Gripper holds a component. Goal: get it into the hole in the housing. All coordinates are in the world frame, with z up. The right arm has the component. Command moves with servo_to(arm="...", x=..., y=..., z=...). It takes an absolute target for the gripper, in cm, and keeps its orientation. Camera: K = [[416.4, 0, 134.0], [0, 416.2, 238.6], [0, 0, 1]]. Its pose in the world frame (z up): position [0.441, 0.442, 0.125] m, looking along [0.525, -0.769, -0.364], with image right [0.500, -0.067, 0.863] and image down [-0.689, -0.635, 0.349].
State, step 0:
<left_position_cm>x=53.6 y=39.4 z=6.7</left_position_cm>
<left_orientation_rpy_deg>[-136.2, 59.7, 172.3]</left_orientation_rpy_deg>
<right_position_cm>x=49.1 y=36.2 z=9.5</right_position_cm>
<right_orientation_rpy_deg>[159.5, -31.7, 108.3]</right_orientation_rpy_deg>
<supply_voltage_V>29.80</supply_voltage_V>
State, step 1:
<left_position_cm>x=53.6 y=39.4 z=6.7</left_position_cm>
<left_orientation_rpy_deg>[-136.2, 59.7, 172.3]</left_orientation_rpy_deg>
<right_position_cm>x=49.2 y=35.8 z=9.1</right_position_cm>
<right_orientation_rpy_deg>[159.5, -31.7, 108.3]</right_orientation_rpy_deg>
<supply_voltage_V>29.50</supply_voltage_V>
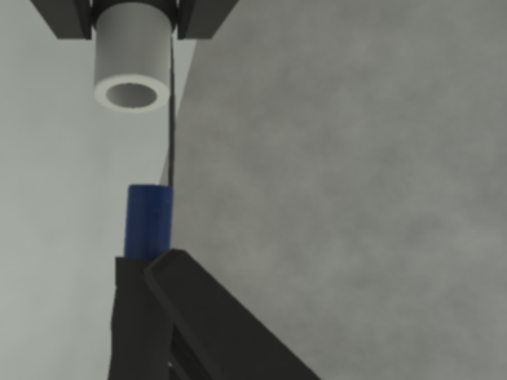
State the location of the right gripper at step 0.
x=49.1 y=36.2 z=9.5
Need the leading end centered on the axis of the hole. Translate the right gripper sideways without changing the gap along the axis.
servo_to(arm="right", x=48.9, y=35.9, z=8.6)
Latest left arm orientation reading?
[-136.2, 59.7, 172.3]
